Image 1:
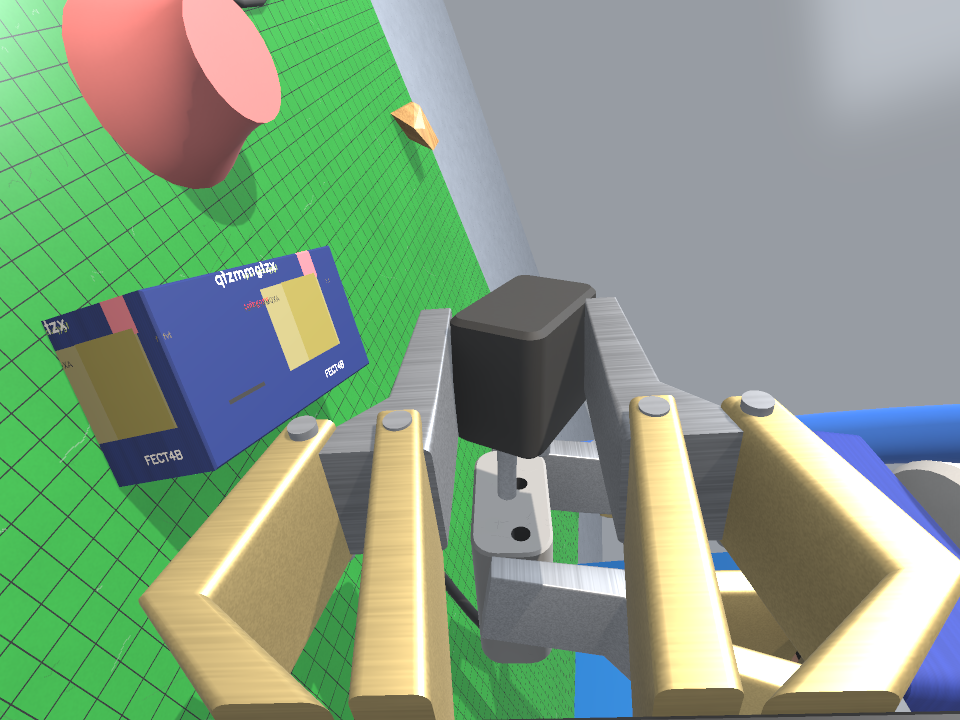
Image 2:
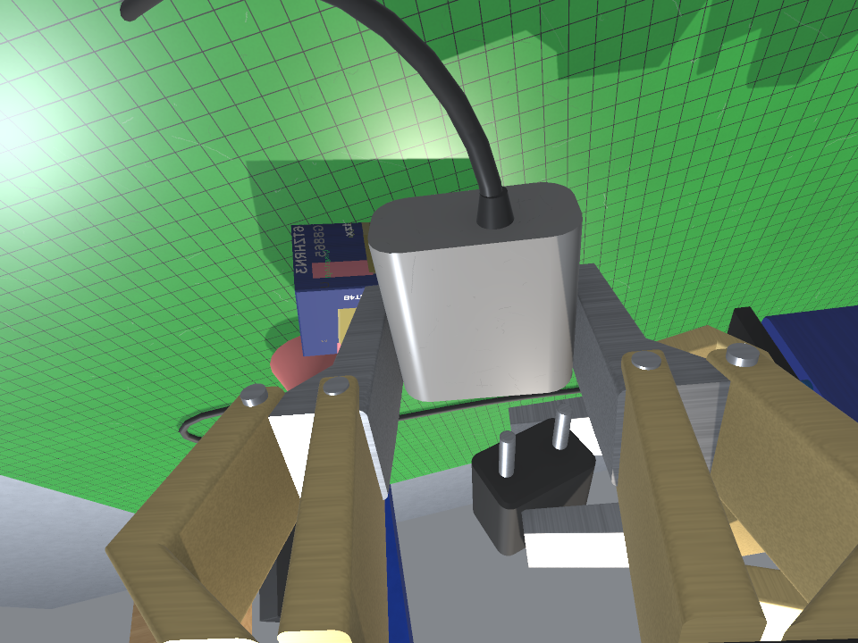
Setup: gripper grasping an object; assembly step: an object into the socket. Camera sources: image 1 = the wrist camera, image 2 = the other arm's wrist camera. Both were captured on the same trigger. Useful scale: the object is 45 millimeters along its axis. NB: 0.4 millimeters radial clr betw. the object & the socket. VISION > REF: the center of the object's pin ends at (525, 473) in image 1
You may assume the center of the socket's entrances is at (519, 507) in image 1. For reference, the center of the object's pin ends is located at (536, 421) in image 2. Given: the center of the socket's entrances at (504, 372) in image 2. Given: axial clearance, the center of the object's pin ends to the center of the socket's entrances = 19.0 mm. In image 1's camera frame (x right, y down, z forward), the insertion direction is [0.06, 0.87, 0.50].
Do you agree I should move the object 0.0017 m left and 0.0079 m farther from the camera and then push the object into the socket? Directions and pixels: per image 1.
No. Tilt the object's back end 2° left and 4° closer to the camera, pivoting on its tip. Roll it 28° counterclockwise, as seen from its back end. Then make that move, and guide it straight in.
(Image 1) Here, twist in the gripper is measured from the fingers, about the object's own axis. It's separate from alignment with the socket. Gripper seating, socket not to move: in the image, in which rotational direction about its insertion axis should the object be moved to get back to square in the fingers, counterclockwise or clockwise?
Counterclockwise
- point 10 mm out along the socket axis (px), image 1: (518, 479)
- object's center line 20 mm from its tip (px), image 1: (525, 402)
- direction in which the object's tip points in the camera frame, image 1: [0.03, 0.90, 0.44]
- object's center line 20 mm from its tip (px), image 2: (532, 465)
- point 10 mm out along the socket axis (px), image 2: (505, 397)
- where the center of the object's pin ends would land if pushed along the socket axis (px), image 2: (537, 374)
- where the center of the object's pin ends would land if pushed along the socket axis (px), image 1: (526, 529)
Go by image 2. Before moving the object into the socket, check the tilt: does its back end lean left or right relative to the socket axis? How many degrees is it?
4° left
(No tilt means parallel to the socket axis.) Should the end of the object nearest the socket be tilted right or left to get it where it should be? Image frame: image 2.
left
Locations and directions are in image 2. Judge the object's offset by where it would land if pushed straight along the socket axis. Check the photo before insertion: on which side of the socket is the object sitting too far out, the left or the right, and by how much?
The right, 8.1 mm
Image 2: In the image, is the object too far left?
No
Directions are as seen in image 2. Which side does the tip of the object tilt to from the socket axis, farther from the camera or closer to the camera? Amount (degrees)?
2° farther
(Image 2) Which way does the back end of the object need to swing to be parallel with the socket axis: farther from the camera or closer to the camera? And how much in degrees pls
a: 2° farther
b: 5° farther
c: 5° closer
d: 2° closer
a
